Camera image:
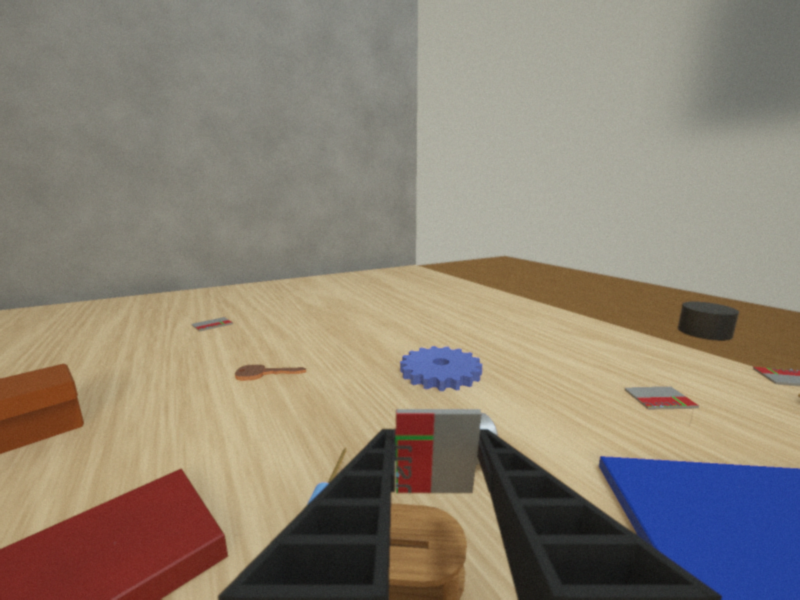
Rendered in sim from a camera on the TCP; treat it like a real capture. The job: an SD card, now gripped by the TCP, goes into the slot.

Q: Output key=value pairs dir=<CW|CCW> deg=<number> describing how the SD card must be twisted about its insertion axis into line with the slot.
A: dir=CW deg=4.8
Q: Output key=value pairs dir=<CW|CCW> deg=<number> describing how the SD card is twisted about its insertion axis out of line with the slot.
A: dir=CCW deg=4.8
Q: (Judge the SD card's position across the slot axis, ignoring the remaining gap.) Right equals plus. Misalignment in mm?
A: 14 mm
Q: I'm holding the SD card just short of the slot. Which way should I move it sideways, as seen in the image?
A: Left.
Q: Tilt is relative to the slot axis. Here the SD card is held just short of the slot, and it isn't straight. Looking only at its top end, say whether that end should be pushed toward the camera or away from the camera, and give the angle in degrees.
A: Away from the camera, 9.1°
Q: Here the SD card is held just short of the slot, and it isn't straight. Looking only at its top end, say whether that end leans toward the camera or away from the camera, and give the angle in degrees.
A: Toward the camera, 9.1°
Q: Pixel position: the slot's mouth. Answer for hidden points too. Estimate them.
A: [391, 541]
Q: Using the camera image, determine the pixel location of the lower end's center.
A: [434, 490]
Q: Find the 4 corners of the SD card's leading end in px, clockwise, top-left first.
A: [396, 488], [471, 488], [472, 493], [396, 493]
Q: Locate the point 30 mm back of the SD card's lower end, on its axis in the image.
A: [438, 416]
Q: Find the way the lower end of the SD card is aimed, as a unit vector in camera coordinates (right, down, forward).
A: [0.00, 0.91, 0.42]
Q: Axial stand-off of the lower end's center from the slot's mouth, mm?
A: 22 mm
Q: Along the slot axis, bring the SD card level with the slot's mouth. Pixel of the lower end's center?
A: [432, 545]
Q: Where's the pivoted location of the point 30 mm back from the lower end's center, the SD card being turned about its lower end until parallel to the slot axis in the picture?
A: [436, 406]
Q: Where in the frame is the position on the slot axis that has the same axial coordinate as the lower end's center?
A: [390, 487]
